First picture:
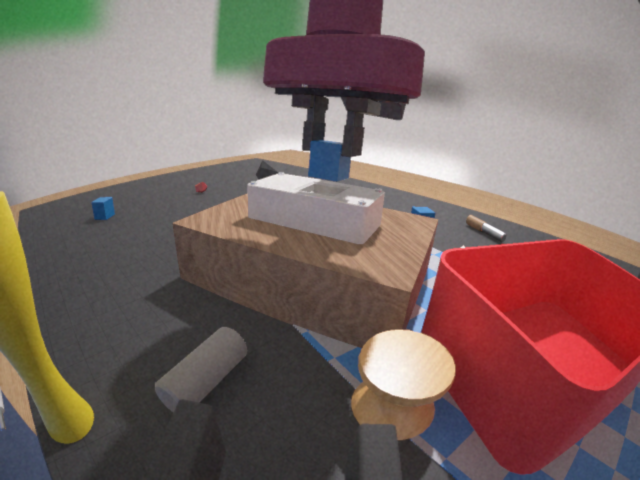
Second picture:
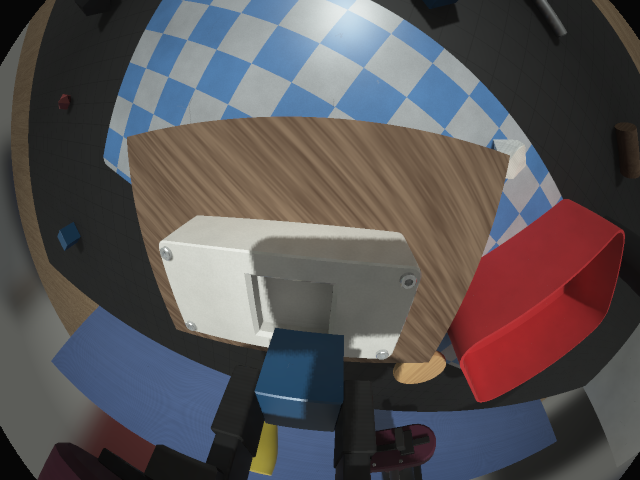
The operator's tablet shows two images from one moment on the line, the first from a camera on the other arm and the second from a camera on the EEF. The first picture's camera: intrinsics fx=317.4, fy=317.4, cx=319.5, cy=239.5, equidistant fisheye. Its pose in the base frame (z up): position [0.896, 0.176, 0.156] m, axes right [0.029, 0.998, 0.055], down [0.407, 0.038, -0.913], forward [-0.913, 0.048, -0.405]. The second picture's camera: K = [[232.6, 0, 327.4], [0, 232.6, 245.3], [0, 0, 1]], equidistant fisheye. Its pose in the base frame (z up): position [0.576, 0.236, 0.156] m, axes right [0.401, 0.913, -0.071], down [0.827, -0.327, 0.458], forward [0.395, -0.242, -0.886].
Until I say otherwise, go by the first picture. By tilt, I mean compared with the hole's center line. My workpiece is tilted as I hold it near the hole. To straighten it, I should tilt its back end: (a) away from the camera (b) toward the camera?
b
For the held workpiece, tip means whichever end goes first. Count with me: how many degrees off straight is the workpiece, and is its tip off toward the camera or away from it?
3 degrees, toward the camera.
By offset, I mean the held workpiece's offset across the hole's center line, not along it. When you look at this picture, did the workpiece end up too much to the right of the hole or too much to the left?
right
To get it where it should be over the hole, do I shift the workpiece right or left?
left
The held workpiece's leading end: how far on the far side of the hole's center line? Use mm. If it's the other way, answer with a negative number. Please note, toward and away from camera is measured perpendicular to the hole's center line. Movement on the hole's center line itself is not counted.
-11.7
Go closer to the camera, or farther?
Farther.
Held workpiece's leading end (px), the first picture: (328, 177)
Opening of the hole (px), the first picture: (322, 188)
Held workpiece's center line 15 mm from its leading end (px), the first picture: (330, 159)
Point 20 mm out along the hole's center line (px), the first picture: (323, 165)
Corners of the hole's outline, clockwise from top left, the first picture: (296, 189), (314, 181), (347, 187), (332, 195)
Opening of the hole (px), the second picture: (290, 314)
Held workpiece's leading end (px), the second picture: (308, 352)
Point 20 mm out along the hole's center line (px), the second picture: (280, 351)
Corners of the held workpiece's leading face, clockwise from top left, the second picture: (276, 327), (342, 335), (335, 371), (280, 365)
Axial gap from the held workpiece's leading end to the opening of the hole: 12.4 mm
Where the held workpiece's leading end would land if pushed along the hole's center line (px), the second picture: (312, 330)
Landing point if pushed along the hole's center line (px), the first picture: (328, 192)
